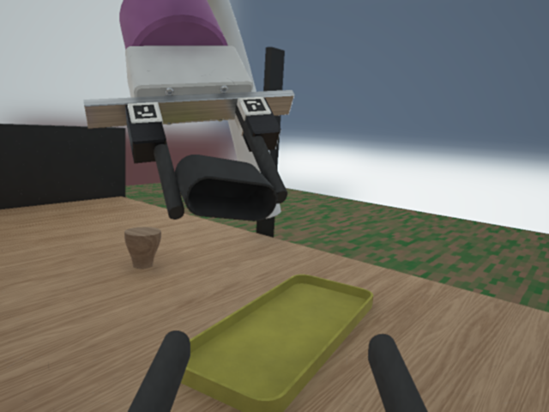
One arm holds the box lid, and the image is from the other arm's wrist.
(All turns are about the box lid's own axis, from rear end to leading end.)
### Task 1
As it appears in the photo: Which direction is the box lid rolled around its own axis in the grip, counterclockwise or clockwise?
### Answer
clockwise
